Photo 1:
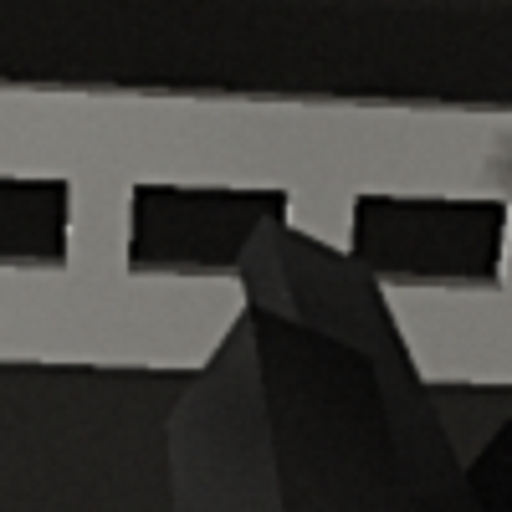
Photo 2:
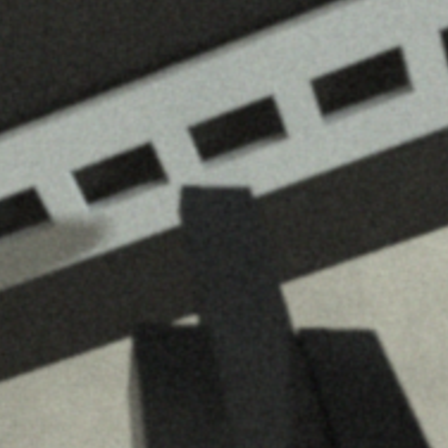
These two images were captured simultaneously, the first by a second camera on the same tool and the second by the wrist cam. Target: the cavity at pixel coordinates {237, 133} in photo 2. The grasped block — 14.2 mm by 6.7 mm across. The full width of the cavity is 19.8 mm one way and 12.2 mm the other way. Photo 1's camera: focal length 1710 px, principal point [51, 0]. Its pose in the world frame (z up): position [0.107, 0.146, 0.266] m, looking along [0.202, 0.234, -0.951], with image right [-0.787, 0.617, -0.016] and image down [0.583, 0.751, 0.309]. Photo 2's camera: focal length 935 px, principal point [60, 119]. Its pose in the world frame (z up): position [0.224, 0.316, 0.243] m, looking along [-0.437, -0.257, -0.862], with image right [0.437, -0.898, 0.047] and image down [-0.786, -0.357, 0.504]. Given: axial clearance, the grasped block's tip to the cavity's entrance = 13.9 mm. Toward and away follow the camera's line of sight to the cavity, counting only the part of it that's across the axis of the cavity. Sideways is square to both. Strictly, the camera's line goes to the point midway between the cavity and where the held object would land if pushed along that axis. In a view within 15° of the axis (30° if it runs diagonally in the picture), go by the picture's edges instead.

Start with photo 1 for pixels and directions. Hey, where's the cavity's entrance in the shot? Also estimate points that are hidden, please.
[209, 232]
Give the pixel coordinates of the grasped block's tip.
[301, 260]
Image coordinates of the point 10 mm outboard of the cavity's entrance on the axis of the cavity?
[215, 269]
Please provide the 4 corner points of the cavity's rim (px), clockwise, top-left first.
[132, 183], [293, 191], [284, 280], [127, 272]
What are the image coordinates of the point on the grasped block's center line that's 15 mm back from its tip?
[325, 324]
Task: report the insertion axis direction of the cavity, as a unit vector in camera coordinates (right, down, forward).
[0.02, -0.31, 0.95]
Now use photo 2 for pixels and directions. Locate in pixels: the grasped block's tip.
[213, 197]
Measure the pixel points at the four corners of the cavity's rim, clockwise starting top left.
[185, 127], [273, 93], [289, 138], [203, 170]
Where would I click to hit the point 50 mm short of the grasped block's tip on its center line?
[258, 382]
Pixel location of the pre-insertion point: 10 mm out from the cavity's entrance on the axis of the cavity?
[248, 158]
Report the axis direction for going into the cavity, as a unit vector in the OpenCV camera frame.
[-0.05, -0.50, 0.86]
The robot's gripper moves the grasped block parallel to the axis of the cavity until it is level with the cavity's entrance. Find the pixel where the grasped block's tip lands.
[201, 161]
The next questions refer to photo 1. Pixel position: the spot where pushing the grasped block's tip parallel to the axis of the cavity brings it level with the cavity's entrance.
[287, 209]
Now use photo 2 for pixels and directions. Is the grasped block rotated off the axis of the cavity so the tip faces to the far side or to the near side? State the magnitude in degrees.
0°
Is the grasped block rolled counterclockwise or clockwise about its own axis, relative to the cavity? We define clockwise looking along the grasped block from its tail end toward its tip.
clockwise
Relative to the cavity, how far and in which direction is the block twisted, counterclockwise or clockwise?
It's twisted 25° clockwise.
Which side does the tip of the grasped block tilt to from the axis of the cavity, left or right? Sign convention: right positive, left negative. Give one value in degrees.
3
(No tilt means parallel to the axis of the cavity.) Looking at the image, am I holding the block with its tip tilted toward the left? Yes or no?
No
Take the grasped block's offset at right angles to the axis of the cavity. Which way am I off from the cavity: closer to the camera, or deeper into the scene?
Deeper into the scene.
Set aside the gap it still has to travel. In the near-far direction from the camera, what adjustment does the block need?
Move it nearer the camera.
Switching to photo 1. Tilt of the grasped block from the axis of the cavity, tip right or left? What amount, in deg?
left, 3°
